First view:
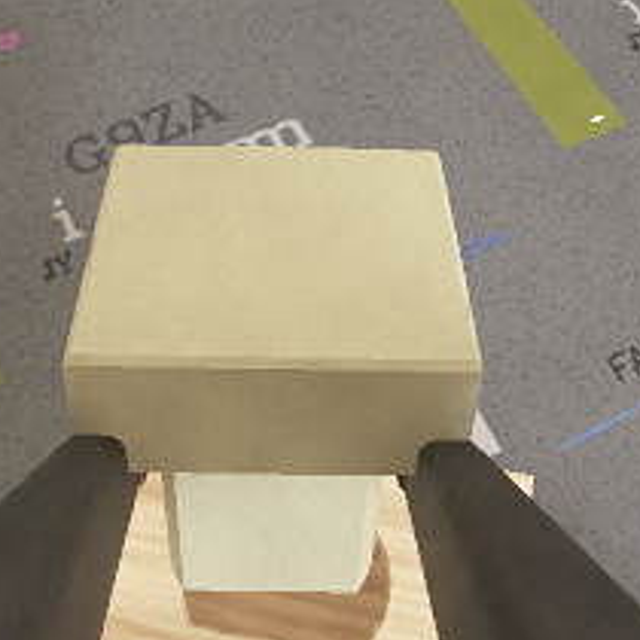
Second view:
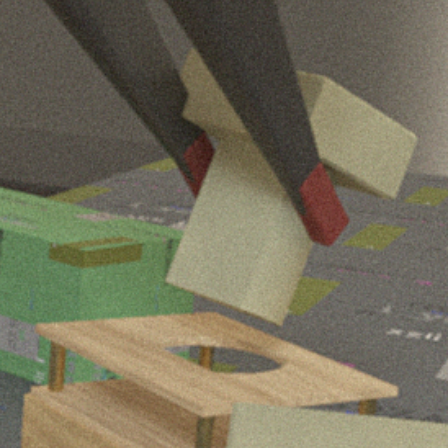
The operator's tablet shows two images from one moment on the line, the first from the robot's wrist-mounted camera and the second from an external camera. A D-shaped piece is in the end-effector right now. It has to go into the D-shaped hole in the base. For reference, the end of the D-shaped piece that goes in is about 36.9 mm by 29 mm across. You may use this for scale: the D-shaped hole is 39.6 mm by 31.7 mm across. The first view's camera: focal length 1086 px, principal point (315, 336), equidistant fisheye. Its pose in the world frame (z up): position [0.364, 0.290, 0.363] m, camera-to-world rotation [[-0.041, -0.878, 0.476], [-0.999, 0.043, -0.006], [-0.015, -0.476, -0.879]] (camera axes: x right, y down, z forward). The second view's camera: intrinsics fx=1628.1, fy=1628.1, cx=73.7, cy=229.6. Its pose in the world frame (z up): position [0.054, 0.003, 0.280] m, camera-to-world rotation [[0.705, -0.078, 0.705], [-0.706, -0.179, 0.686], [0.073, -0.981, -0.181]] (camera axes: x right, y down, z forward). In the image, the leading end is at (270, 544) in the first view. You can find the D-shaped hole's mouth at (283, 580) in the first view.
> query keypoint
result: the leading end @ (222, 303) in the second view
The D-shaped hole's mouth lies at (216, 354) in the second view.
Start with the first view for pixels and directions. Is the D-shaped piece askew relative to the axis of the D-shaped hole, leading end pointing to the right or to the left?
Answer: Left

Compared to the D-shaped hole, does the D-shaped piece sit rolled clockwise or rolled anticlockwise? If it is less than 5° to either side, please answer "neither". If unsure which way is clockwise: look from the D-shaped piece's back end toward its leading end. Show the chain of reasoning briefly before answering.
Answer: Across its leading end, its midline runs from (170, 542) to (371, 545)
Matched to the D-shaped hole, that would run from (174, 525) to (370, 563)
So it's rolled about 13° anticlockwise
Answer: Anticlockwise

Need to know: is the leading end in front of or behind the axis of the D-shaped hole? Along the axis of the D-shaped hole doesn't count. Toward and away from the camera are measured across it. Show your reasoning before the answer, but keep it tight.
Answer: The first view: leading end at (270, 544), D-shaped hole at (283, 580)
The second view: leading end at (222, 303), D-shaped hole at (216, 354)
Let g be the gap along the axis, d the offset away from the first view's camera, and s the offset to the right in the first view
s ≈ -1.3 mm
In the first view it looks 6.8 mm out along the axis: 0.27 g + 0.96 d + 0.01 s = 6.8
In the second view it looks 15.2 mm out along the axis: 0.97 g + 0.21 d - 0.13 s = 15.2
Solving: g = 14.9 mm, d = 2.9 mm
Answer: Behind

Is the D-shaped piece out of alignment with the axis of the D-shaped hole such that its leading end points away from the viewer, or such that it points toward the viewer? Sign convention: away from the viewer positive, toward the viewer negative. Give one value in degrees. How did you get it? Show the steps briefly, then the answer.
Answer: If it were straight, the D-shaped piece would be seen about 18° from end-on
It's seen about 38° from end-on
Its back end leans 38 - 18 = 20° away from the viewer, so its leading end points toward the viewer
Answer: -20

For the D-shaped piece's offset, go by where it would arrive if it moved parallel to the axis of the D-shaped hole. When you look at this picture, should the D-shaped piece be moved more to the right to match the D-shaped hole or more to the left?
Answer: right
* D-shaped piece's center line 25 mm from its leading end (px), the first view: (272, 450)
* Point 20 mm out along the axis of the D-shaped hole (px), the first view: (278, 550)
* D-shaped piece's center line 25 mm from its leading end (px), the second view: (253, 224)
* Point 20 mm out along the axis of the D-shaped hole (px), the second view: (222, 288)
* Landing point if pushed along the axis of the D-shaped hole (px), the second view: (218, 351)
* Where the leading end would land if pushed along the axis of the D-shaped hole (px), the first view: (275, 567)

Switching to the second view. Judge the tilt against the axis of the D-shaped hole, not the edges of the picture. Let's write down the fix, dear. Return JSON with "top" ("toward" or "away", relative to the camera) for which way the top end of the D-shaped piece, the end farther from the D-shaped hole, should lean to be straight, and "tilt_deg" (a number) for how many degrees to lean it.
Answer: {"top": "toward", "tilt_deg": 14}
